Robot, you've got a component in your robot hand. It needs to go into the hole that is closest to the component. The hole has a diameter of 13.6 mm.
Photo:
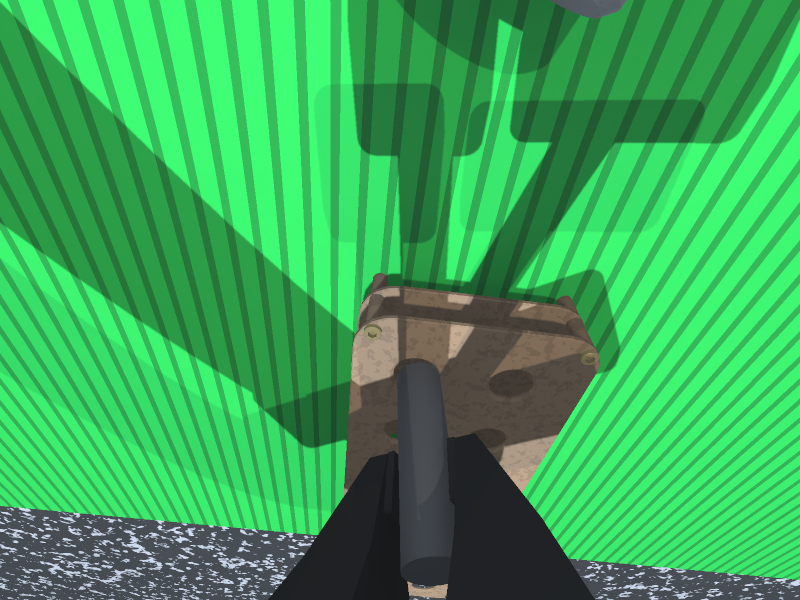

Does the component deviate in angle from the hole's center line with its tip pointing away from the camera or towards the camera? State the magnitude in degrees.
3° away
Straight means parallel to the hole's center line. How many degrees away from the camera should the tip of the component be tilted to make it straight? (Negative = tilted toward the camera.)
-3°
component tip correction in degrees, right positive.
4
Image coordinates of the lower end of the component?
(418,378)
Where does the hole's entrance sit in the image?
(415,375)
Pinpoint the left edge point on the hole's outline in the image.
(393,375)
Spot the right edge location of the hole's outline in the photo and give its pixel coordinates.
(436,376)
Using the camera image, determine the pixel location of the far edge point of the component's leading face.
(418,393)
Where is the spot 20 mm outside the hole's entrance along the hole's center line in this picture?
(413,431)
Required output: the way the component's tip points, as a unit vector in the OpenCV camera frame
[-0.02, -0.56, 0.83]
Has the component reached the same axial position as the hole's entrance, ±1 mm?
Yes
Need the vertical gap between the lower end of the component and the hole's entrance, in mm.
1
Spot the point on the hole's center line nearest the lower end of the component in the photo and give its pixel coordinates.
(415,377)
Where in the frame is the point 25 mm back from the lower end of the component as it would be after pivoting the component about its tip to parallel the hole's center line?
(417,451)
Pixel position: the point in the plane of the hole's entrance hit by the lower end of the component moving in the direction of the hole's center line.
(418,376)
